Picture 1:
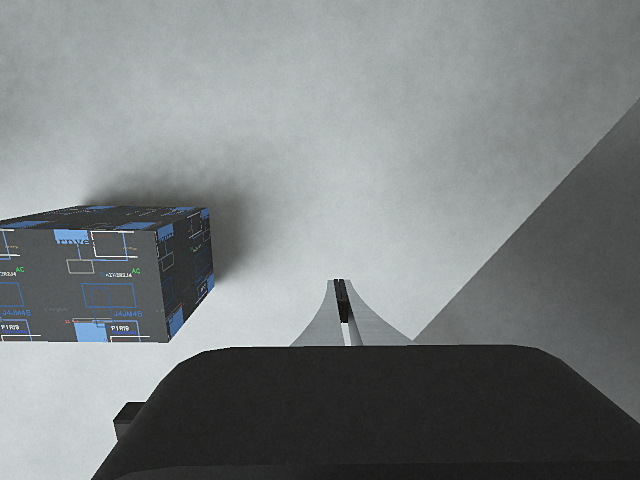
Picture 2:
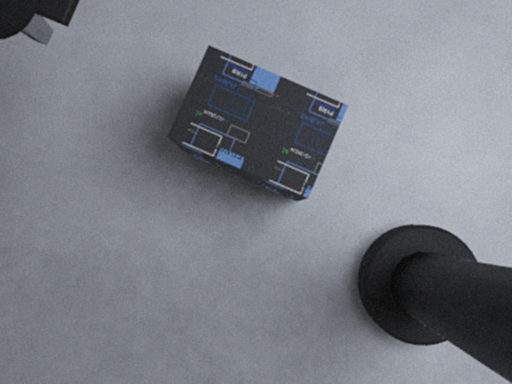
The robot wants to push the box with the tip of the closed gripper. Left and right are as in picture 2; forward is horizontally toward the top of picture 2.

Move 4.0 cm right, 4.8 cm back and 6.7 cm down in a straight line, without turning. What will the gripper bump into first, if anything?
Nothing
